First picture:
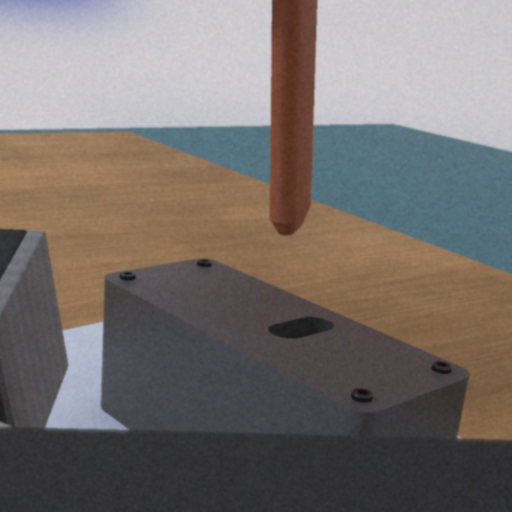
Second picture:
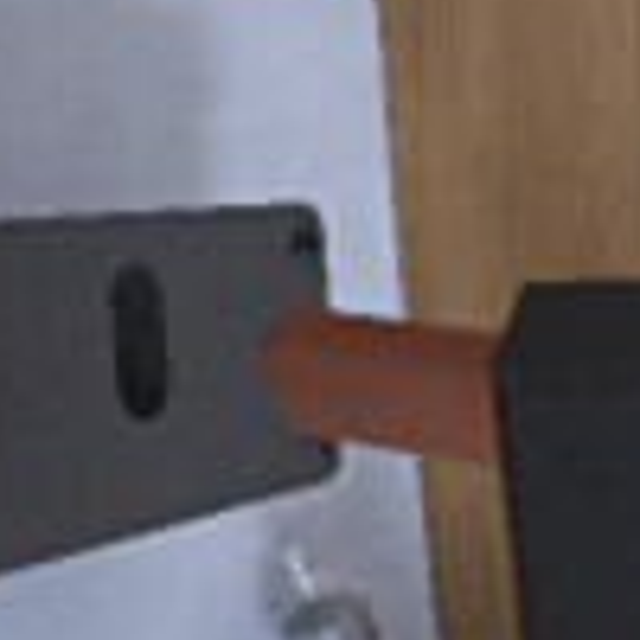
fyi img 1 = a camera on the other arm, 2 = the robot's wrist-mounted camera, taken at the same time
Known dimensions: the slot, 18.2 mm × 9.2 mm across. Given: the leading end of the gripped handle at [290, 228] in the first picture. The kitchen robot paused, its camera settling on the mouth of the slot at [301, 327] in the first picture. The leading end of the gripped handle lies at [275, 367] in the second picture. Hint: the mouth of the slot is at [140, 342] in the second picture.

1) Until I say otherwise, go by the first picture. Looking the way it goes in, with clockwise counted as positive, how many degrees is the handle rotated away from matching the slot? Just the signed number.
-27
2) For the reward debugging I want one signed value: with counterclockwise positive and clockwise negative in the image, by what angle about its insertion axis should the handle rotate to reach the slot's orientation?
-27°
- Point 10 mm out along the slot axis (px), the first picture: [306, 286]
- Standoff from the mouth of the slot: 22.9 mm
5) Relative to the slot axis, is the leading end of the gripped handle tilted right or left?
Right
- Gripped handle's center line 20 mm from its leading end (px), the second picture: [439, 392]
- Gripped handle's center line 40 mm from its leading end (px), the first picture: [294, 45]
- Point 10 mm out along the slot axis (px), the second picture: [206, 340]
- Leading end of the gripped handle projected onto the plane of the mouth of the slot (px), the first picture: [280, 322]
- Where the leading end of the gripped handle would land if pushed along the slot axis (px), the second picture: [115, 368]
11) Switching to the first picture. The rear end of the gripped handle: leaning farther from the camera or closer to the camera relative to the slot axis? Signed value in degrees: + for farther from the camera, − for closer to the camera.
-7
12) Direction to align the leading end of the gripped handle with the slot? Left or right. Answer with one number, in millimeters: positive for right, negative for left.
+5.1
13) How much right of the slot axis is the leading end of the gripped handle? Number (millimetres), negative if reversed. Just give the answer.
-5.1
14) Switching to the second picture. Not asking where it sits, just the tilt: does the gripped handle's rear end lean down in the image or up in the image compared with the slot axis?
Down
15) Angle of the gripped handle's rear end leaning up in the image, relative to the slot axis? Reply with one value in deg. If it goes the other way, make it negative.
-8
